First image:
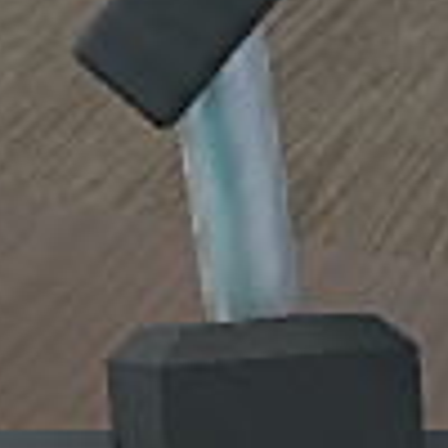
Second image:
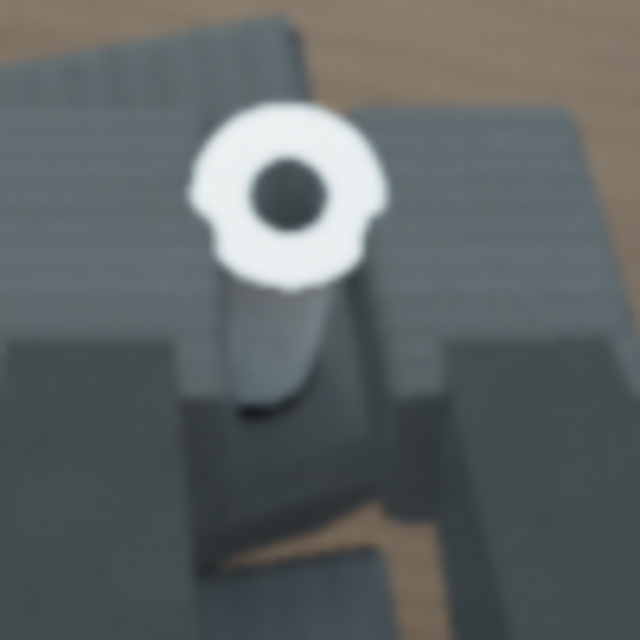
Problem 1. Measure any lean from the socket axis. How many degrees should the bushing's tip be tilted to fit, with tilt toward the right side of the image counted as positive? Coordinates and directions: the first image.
-4°

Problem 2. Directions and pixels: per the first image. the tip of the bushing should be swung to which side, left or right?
left

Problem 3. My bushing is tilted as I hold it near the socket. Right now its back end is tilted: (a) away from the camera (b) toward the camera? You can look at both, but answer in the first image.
b

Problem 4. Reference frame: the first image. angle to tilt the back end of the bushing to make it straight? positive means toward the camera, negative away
-12°

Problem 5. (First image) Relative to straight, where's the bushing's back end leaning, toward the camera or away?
It's leaning toward the camera.
